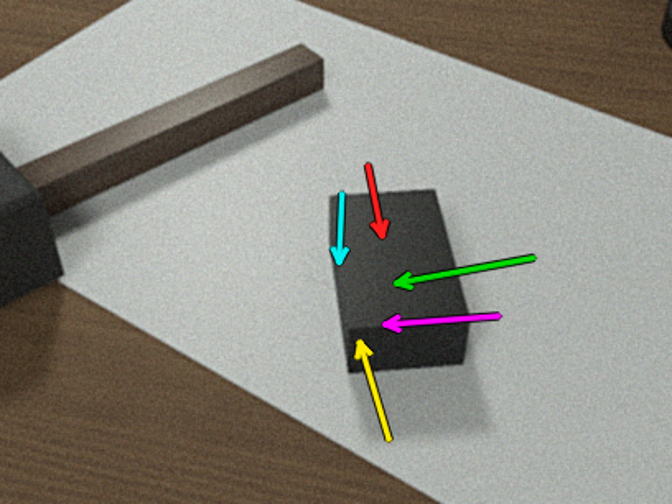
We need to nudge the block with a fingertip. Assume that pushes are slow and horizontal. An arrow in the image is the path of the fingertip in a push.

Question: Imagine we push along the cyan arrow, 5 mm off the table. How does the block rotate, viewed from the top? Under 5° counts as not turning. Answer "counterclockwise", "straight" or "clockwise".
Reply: counterclockwise
